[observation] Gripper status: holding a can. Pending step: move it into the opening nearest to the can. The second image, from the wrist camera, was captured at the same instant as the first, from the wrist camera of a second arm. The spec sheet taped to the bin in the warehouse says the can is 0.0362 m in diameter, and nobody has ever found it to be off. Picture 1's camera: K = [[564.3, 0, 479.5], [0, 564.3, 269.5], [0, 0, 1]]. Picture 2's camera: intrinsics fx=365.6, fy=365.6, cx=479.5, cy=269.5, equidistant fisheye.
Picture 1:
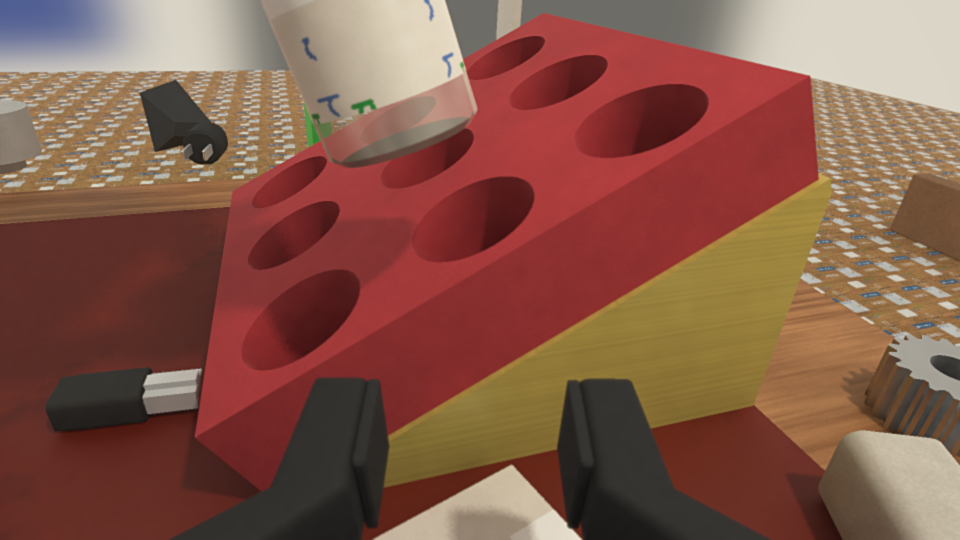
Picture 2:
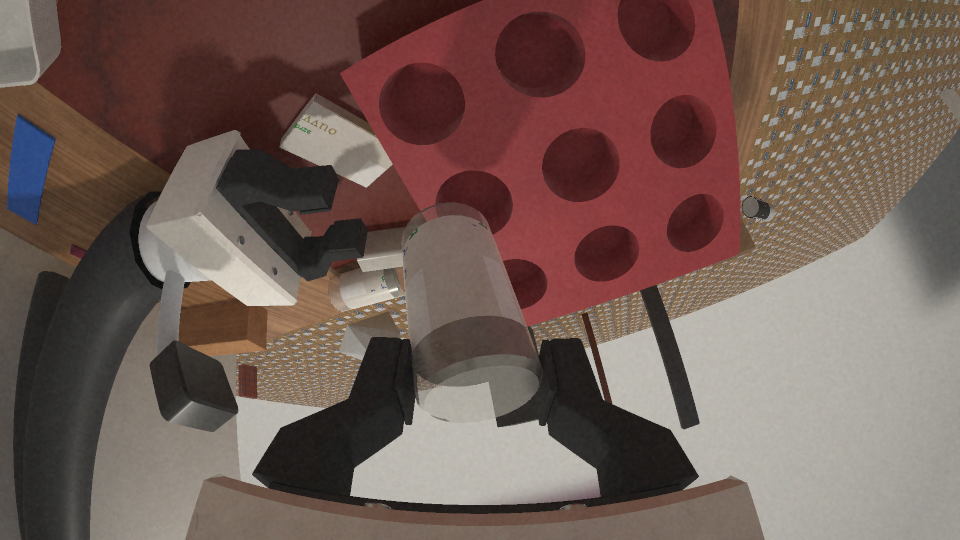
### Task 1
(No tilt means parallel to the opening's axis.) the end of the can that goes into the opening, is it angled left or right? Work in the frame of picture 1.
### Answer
left
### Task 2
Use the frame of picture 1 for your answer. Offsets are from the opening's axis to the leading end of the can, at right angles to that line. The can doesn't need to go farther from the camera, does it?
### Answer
Yes, it does.
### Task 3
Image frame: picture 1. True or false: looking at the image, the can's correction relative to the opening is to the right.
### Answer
True
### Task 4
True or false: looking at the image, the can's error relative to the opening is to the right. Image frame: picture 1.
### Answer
False
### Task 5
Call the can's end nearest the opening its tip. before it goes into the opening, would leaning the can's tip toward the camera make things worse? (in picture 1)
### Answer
yes
